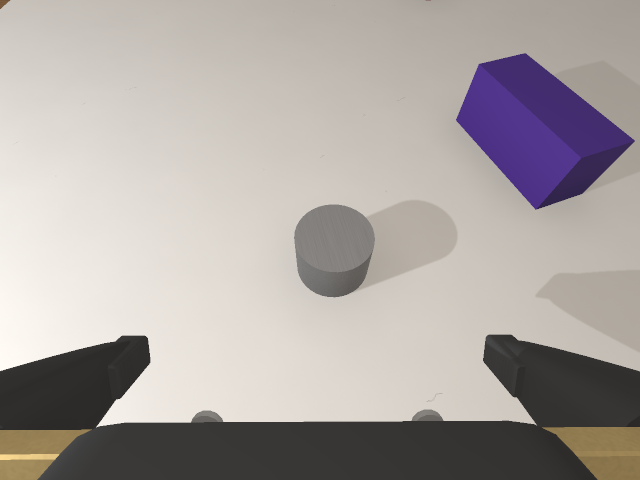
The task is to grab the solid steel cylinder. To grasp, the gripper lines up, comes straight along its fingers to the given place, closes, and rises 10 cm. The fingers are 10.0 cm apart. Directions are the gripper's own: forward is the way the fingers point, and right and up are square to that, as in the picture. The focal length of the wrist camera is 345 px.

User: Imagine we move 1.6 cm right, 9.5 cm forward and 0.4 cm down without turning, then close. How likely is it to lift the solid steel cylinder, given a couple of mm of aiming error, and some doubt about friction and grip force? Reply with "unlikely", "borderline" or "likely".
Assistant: unlikely

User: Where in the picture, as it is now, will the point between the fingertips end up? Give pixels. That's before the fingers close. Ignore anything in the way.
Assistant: (344, 267)

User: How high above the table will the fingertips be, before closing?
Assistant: 3.0 cm
